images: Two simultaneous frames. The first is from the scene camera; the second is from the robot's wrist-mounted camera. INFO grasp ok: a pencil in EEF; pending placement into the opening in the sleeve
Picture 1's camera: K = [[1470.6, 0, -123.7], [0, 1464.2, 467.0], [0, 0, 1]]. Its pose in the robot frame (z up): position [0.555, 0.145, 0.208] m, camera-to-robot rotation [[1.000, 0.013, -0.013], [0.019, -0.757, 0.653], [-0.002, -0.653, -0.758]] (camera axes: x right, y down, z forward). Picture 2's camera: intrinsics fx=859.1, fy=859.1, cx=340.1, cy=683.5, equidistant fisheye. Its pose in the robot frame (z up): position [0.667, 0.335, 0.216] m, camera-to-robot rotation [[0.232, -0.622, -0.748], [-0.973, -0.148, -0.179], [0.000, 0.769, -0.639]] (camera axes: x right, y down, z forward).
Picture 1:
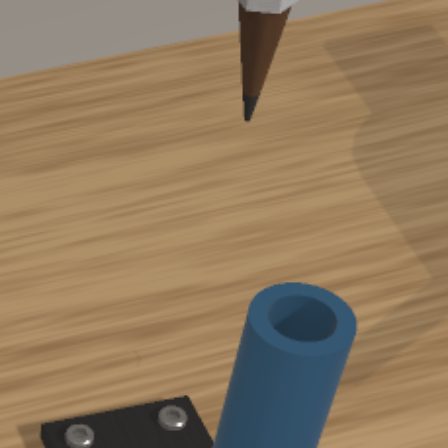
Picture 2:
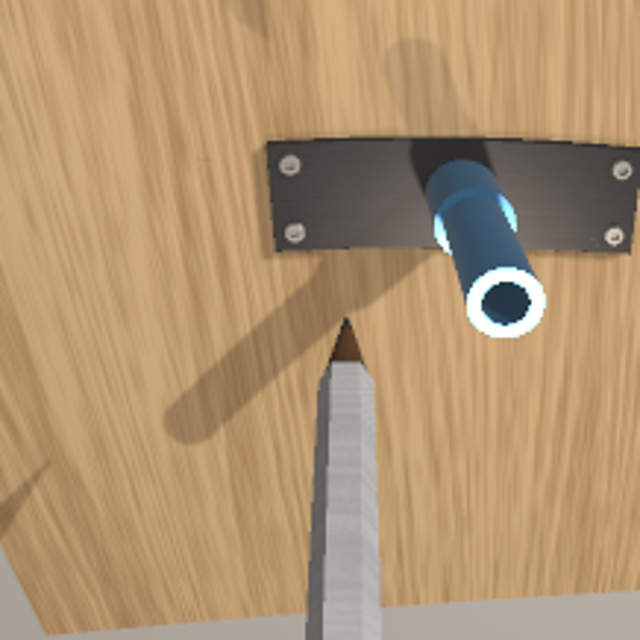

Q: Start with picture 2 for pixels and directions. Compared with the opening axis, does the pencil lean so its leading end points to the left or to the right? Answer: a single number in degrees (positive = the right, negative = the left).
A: 1
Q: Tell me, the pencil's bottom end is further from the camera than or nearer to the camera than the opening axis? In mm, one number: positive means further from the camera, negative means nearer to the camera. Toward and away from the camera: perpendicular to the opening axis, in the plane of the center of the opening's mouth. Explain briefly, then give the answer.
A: Picture 2: leading end at (346, 319), opening at (506, 303)
Picture 1: leading end at (247, 120), opening at (302, 318)
Let g be the gap along the axis, d the offset away from picture 2's camera, and s the offset to the right in picture 2
s ≈ -28.0 mm
In picture 2 it looks -6.7 mm out along the axis: 0.45 g + 0.88 d + 0.17 s = -6.7
In picture 1 it looks 25.0 mm out along the axis: 0.75 g - 0.49 d - 0.45 s = 25.0
Solving: g = 11.3 mm, d = -8.0 mm
=> -8.0
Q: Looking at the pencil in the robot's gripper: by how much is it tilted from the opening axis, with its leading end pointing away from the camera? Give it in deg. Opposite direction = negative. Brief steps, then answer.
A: Leading end at (346, 319)
50 mm back along its center line: (344, 516)
If it were straight, that would be at (349, 497)
The difference has a component of 18.6 px further from the camera
At about 6.38 px/mm, that's 18.6 / 6.38 = 2.9 mm
Its tail end leans asin(2.9 / 50) = 3° that way, so its leading end points nearer to the camera
=> -3
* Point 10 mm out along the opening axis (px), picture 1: (319, 262)
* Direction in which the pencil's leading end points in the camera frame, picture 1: [0.06, 0.65, 0.76]
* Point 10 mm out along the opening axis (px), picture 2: (515, 327)
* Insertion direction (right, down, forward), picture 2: [0.00, -0.77, 0.64]
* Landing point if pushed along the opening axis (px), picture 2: (346, 292)
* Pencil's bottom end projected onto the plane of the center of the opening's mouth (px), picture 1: (232, 184)
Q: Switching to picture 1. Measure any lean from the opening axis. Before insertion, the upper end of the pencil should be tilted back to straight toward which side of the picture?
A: Right
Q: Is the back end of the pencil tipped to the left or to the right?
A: left
